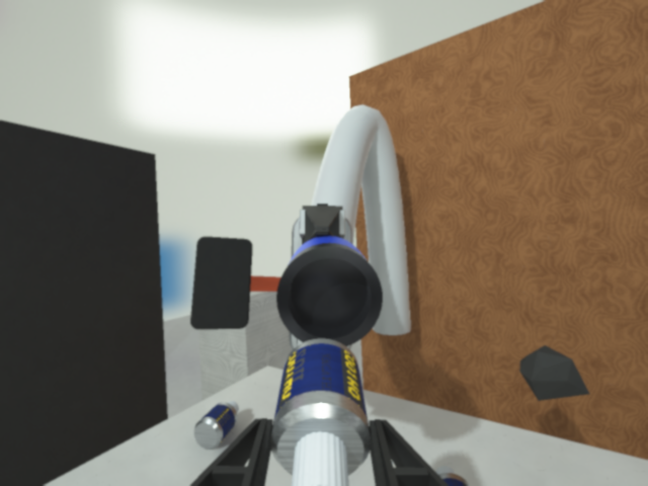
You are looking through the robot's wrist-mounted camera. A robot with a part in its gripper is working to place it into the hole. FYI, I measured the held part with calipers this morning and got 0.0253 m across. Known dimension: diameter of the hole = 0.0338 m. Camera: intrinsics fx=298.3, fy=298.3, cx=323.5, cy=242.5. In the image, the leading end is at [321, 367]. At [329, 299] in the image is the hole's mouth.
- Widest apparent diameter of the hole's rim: 83 px
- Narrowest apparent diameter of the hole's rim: 80 px
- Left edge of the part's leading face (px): [290, 367]
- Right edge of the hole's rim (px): [371, 297]
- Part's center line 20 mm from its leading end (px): [320, 416]
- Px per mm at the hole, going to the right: 2.5
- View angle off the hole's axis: 18°
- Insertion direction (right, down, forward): [-0.01, -0.13, 0.99]
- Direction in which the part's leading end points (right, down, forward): [0.00, -0.28, 0.96]
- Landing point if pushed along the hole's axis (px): [321, 339]

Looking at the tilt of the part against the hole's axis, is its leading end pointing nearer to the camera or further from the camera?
Nearer

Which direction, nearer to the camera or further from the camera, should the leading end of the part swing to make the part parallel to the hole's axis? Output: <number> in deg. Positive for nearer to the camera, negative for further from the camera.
-9

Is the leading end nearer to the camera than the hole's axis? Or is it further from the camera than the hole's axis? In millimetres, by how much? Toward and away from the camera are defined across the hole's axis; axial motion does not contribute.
17.2 mm further

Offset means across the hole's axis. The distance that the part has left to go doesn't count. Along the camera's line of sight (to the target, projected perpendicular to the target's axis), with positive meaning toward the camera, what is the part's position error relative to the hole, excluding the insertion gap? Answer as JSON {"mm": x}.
{"mm": -17.2}
